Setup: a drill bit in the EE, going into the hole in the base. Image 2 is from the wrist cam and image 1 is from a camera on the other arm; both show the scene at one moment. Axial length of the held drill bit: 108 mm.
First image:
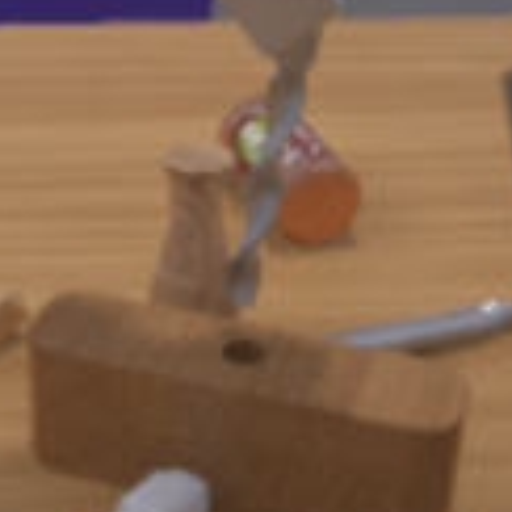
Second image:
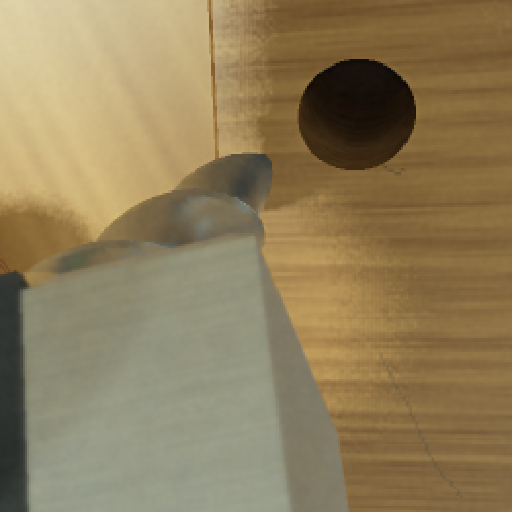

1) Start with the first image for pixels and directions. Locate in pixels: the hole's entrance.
[244, 352]
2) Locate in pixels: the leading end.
[236, 299]
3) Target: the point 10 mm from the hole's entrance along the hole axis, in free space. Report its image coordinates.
[246, 316]
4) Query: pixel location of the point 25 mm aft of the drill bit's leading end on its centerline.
[258, 206]
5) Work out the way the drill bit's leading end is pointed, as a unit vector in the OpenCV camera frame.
[-0.16, 0.88, 0.45]
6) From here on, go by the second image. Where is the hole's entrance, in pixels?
[356, 115]
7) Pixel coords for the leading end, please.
[243, 198]
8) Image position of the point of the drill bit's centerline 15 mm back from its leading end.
[208, 224]
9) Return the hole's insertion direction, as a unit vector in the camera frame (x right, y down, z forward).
[0.30, -0.39, 0.87]
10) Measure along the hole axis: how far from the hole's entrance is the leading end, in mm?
7.8 mm
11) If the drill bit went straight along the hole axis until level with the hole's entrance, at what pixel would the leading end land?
[251, 175]
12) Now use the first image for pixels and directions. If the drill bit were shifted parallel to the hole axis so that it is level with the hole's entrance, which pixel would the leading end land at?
[234, 326]
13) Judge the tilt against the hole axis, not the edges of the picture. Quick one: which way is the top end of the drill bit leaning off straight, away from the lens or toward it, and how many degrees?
Away from the lens, 3°
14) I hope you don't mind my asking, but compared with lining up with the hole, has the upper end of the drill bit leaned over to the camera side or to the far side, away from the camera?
Far side
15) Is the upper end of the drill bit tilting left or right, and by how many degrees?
Right, 9 degrees
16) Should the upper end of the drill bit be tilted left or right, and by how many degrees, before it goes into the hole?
Left, 9 degrees
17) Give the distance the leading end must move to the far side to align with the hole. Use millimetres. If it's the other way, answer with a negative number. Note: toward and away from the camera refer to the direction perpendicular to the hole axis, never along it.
-11.0
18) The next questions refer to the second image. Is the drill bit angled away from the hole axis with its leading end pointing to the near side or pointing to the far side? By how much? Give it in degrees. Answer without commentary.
7° to the far side
